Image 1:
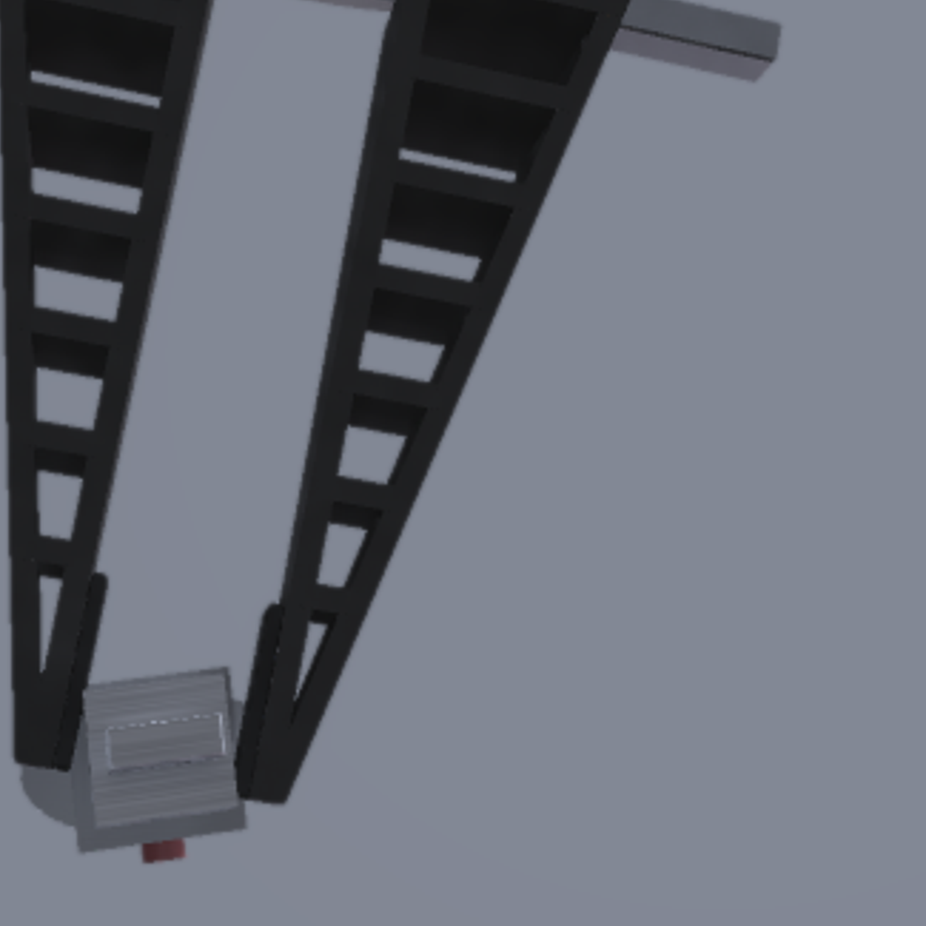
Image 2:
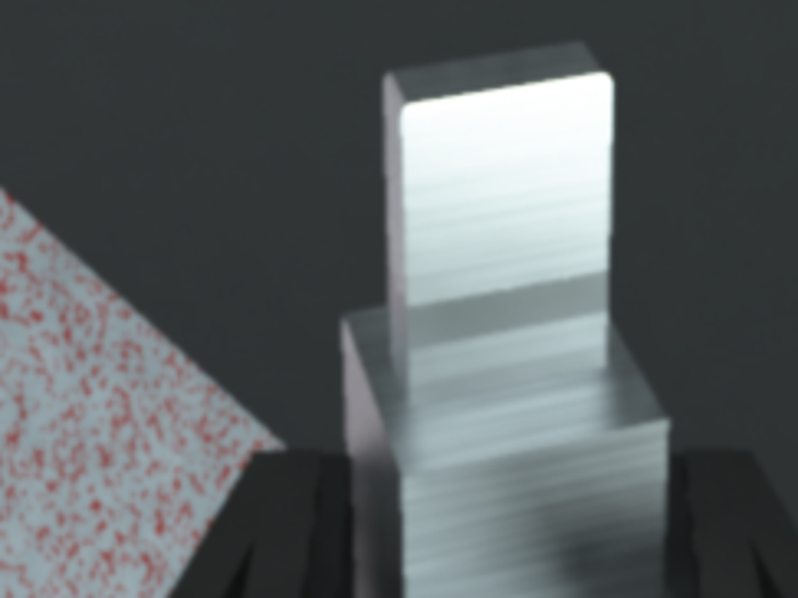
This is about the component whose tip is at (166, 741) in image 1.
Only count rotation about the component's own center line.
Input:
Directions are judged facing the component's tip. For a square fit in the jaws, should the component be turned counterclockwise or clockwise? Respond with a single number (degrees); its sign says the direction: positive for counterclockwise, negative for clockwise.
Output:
-17
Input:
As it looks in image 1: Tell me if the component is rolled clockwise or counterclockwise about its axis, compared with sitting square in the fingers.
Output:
Counterclockwise
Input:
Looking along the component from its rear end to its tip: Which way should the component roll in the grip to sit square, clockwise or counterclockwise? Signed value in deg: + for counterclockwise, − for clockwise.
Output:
17
